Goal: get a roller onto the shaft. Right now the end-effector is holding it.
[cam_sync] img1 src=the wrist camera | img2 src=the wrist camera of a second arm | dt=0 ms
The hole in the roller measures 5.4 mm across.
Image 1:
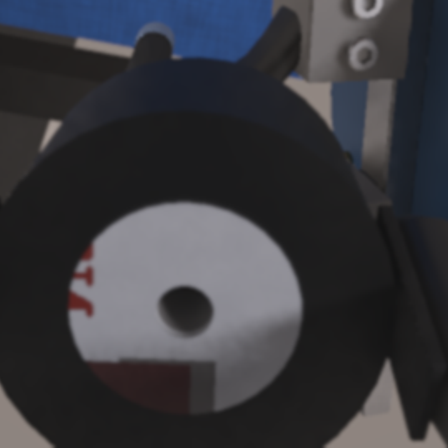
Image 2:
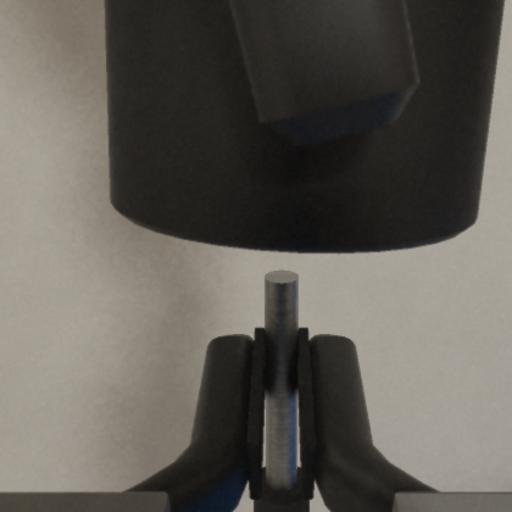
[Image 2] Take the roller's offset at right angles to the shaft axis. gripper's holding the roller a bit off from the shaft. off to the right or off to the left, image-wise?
to the right
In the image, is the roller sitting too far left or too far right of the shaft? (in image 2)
Right
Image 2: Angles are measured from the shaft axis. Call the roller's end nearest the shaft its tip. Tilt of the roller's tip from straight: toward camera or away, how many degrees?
Toward, 2°
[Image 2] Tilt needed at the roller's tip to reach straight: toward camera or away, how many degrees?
Away, 2°
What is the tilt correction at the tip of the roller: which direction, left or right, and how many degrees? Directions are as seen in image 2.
Right, 2°
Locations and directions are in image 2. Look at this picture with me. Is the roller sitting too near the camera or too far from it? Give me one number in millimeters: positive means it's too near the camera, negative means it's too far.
+9.9 mm
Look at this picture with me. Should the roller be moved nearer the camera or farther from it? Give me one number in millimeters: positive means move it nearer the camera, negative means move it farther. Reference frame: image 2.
-9.9 mm
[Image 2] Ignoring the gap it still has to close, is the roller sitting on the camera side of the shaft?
Yes
